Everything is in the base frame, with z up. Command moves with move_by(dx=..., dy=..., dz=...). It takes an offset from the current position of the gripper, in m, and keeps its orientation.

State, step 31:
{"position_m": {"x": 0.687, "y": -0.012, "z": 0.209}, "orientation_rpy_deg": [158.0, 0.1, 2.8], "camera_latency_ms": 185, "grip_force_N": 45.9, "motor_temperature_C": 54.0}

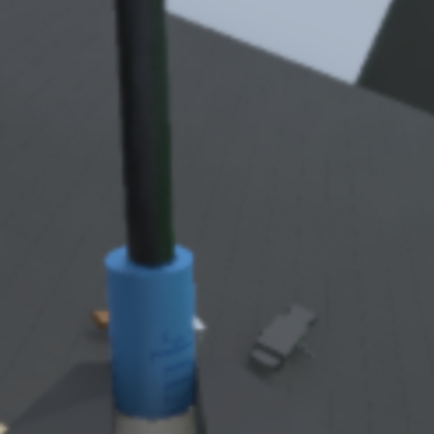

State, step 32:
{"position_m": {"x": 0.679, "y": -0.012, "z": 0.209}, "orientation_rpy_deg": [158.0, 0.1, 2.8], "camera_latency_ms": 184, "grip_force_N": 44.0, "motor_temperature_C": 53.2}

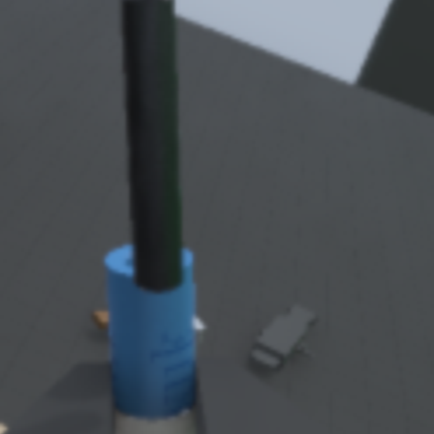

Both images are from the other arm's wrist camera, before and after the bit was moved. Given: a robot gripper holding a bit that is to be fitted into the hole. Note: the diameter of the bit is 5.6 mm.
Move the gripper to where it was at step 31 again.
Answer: move_by(dx=0.008, dy=0.000, dz=0.000)
